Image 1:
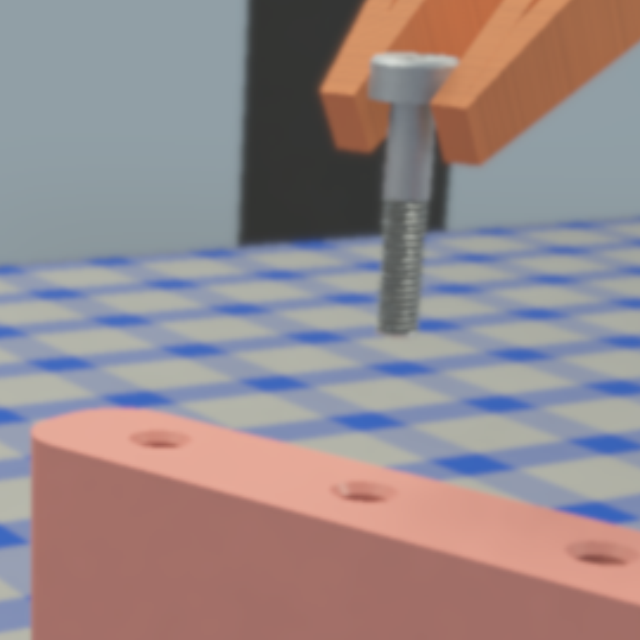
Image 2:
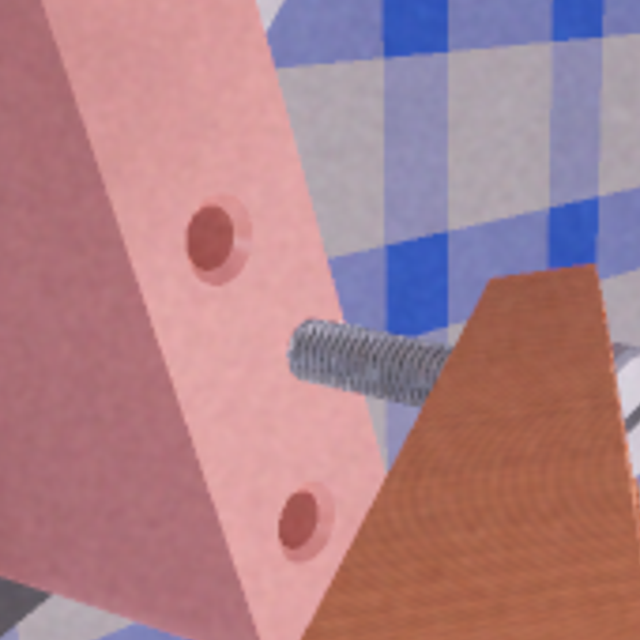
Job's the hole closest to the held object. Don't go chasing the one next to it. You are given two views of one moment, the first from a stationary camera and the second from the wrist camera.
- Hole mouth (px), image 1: (364, 491)
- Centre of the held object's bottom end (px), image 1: (396, 333)
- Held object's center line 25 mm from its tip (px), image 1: (413, 96)
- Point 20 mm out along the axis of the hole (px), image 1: (376, 308)
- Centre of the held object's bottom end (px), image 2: (307, 349)
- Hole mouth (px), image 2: (219, 239)
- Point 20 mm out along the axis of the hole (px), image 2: (411, 272)
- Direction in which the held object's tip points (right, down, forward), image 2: [-0.84, -0.18, 0.51]
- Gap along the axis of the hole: 15.7 mm
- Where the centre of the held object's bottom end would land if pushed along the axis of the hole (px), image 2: (159, 318)
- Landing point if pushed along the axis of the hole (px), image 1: (386, 471)
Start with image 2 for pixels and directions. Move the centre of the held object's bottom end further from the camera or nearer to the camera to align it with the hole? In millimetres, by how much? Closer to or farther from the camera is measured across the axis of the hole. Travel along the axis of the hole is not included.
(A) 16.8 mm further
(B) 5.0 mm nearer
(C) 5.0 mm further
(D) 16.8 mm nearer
C
